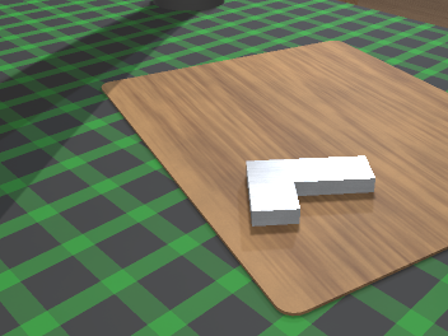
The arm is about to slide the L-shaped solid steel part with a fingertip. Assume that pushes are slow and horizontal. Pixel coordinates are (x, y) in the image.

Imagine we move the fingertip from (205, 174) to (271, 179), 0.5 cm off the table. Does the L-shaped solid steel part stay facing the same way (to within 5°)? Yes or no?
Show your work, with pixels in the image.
In the image, it goes mostly right.
The center of mass is at (300, 183).
The push's line passes through the center of mass.
Pushing right, through the center of mass, slides it with almost no turn.
Answer: Yes
